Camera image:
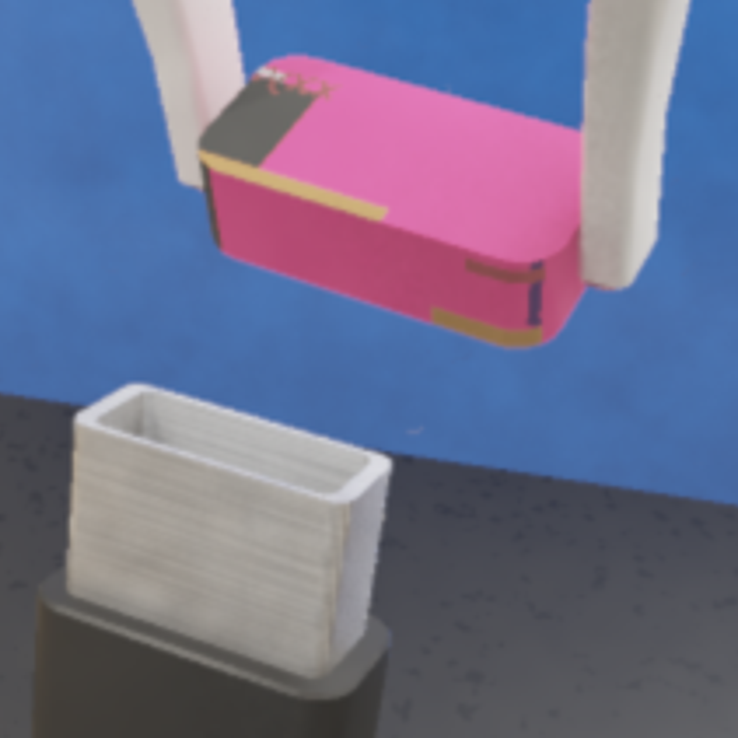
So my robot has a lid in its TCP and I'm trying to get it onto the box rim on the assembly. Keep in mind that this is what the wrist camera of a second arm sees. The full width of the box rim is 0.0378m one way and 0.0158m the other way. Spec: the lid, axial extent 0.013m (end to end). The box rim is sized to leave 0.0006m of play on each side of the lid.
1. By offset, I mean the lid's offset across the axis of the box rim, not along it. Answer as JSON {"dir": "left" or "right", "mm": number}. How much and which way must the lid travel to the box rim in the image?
{"dir": "left", "mm": 17.3}
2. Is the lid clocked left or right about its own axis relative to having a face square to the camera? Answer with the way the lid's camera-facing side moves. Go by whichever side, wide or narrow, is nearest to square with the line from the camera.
left
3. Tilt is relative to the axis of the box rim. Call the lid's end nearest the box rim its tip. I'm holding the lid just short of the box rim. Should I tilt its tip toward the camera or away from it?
Toward the camera.
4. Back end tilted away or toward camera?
toward
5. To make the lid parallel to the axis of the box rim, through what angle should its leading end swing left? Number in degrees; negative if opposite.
9
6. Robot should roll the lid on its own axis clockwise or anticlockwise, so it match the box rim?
anticlockwise
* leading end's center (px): [404, 241]
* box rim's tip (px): [233, 439]
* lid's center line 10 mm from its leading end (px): [401, 173]
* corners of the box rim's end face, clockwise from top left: [68, 419], [134, 382], [396, 459], [346, 506]
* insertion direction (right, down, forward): [-0.13, 0.89, 0.43]
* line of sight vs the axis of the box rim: 66°
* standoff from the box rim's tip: 2.84 cm
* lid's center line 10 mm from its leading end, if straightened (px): [417, 155]
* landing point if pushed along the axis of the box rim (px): [370, 462]
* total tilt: 28°
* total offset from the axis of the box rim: 1.73 cm
